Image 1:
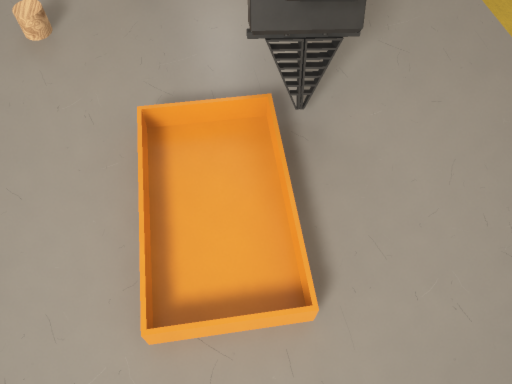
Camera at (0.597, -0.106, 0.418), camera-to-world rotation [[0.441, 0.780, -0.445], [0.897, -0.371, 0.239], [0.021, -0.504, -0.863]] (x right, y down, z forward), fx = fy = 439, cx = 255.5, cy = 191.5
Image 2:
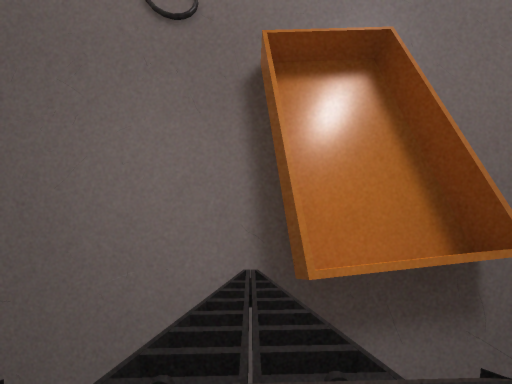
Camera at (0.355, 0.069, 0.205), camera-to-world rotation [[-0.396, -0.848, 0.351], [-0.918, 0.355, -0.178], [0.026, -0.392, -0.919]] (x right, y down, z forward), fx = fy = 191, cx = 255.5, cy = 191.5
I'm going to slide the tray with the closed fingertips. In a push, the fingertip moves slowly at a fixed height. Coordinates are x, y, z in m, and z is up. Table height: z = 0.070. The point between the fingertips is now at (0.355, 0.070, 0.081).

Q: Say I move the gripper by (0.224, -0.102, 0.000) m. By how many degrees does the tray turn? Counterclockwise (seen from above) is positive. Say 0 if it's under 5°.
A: 0

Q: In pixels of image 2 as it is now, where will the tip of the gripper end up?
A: (257, 30)

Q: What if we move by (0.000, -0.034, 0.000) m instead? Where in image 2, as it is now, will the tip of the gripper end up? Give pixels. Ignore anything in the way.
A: (300, 251)

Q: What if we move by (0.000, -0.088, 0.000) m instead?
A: (370, 218)

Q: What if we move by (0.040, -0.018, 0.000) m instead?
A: (251, 205)
